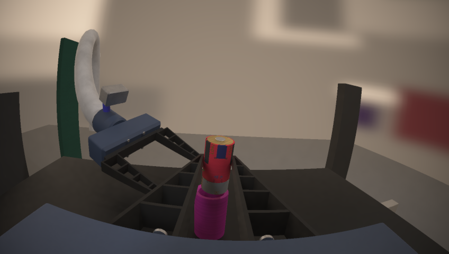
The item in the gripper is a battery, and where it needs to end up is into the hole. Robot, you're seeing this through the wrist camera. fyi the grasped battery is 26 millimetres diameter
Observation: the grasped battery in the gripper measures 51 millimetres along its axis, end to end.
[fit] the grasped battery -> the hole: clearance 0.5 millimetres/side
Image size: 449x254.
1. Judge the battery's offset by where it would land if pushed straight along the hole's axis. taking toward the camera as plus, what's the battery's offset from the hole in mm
+9.7 mm

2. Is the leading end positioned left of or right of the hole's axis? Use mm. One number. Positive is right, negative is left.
+2.5

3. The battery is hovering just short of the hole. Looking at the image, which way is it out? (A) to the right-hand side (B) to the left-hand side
A

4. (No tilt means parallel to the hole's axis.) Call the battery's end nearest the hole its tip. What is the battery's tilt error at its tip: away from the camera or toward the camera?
The tip is off by 5° away from the camera.

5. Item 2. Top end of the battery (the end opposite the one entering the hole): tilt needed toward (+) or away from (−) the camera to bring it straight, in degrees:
-5°
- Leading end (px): [214, 187]
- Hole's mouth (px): [211, 190]
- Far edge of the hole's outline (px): [212, 185]
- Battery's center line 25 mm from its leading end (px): [217, 165]
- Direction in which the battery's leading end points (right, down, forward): [-0.12, 0.96, 0.27]
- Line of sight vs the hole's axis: 61°
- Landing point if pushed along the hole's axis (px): [213, 195]
